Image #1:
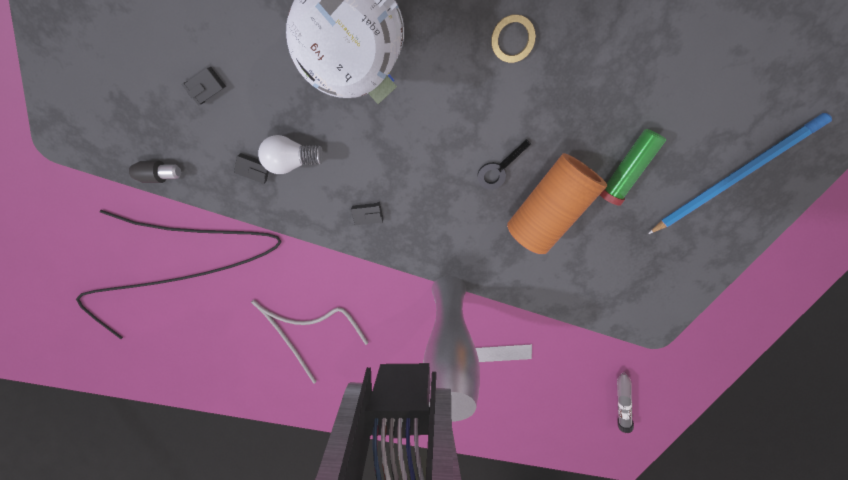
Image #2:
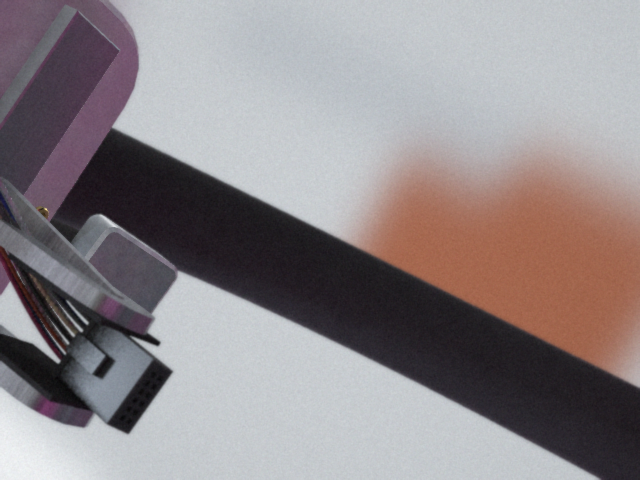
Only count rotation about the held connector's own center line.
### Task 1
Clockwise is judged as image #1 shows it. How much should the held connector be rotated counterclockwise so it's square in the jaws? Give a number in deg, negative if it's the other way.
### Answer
-5
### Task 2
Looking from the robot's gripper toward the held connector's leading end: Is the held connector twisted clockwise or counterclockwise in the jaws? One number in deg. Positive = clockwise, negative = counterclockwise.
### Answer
-5
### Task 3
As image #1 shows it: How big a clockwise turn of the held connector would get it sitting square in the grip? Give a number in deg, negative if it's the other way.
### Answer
5
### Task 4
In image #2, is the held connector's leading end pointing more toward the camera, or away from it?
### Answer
Toward
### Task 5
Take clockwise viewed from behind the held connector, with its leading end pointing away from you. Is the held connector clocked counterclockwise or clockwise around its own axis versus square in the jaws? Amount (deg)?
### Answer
5° counterclockwise
